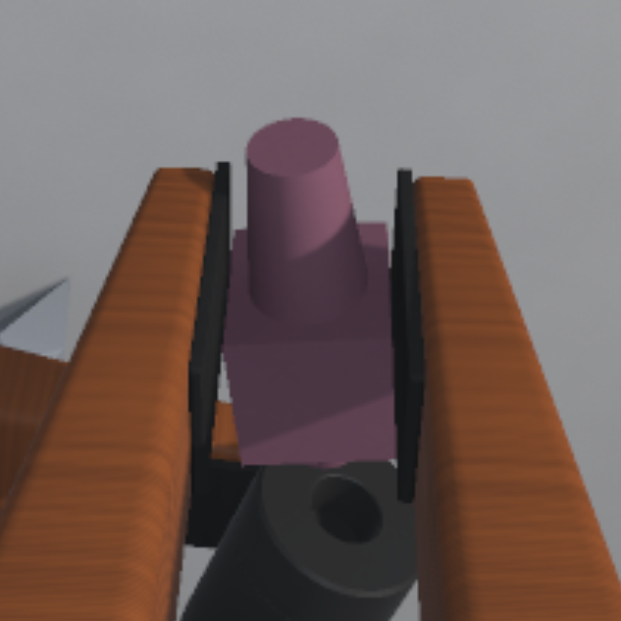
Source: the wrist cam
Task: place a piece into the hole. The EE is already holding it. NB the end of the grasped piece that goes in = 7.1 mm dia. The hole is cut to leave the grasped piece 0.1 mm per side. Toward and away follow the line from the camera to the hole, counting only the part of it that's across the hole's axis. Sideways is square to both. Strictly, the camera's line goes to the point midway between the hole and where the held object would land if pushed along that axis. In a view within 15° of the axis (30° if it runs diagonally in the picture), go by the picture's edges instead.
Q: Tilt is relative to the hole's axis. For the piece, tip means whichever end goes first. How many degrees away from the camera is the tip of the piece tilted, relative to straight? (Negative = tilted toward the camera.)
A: 13°

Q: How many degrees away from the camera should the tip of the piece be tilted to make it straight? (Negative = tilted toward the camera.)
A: -13°

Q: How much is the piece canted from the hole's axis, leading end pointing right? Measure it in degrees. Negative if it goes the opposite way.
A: +23

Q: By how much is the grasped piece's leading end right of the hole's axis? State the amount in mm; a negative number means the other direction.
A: -5

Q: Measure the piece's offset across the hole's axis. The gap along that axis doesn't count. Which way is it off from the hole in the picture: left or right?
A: Left

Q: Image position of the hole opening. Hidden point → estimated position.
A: [346, 508]

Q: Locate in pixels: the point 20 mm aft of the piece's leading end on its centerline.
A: [308, 281]

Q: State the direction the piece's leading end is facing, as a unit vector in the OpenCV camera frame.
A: [0.09, 0.86, 0.51]

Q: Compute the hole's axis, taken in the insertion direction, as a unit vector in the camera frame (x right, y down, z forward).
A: [-0.37, 0.81, 0.45]

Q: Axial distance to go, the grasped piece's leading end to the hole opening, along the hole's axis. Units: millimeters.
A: 7 mm

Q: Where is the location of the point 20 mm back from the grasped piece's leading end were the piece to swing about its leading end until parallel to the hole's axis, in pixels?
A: [412, 288]

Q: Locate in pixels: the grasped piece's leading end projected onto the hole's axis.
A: [375, 458]

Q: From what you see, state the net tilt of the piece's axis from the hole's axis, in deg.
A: 26
